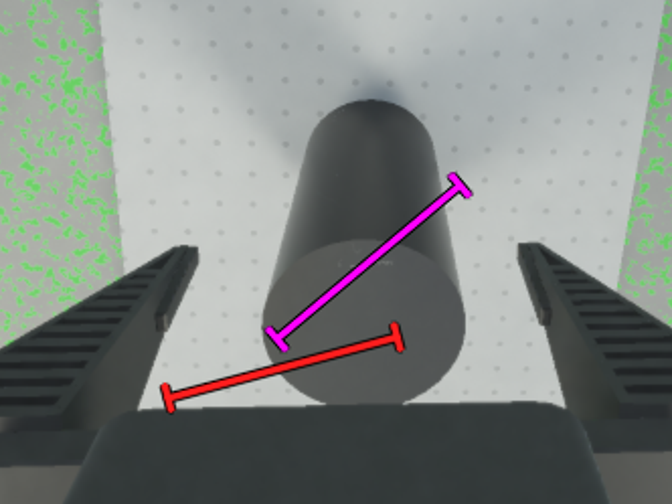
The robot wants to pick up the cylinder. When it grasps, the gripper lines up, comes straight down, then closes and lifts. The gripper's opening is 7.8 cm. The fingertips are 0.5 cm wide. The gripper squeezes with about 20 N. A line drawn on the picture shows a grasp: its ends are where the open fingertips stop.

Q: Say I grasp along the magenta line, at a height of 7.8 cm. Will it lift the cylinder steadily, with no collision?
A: Yes
